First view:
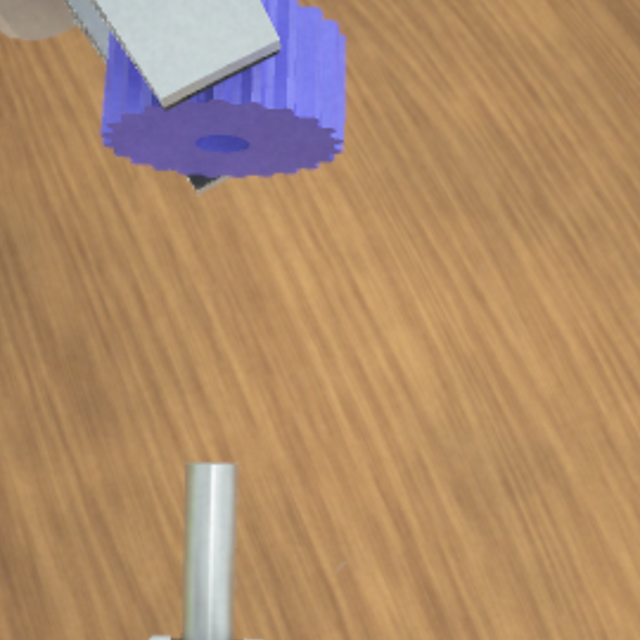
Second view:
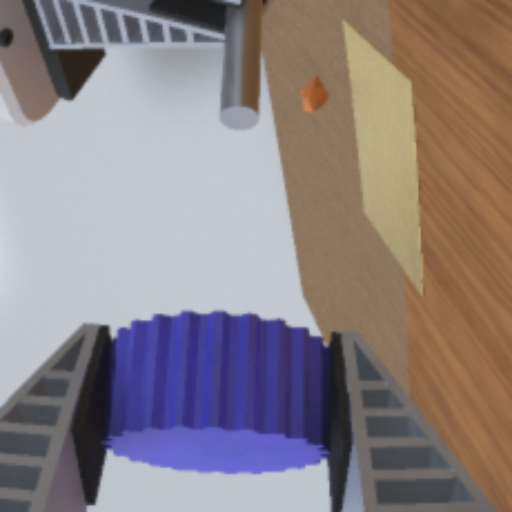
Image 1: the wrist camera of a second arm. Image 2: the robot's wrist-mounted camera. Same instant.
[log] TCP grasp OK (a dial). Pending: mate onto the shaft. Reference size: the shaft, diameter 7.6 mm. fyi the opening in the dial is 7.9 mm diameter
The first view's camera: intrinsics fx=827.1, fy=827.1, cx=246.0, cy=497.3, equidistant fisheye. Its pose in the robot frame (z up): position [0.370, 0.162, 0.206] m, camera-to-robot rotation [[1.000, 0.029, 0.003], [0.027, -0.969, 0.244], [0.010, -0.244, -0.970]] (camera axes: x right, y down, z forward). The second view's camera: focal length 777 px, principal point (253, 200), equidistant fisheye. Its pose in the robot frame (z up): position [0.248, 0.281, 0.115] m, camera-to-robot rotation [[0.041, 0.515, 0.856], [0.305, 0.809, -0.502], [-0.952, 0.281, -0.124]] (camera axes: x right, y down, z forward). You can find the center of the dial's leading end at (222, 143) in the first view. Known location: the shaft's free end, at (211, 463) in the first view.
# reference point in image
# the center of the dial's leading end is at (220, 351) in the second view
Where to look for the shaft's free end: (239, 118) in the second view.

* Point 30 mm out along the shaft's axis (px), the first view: (218, 252)
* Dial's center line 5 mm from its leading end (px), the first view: (223, 112)
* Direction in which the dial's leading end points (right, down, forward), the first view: [-0.04, 1.00, 0.09]
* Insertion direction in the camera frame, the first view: [-0.03, 1.00, 0.09]
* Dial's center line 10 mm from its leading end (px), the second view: (217, 411)
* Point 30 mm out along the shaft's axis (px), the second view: (232, 261)
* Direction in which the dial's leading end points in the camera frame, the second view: [0.03, -0.86, 0.51]
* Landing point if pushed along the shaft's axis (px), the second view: (232, 118)
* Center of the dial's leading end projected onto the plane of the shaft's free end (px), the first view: (212, 463)
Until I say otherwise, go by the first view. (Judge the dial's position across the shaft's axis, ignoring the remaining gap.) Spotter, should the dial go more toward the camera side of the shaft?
No
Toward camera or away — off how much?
1.3 mm toward the camera.
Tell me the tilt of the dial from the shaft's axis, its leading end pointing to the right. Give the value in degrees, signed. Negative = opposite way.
-0.5
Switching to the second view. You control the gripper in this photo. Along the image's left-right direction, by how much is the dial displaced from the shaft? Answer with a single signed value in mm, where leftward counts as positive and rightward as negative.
+1.3 mm
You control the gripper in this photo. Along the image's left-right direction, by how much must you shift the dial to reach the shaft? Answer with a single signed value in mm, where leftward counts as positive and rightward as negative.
-1.3 mm
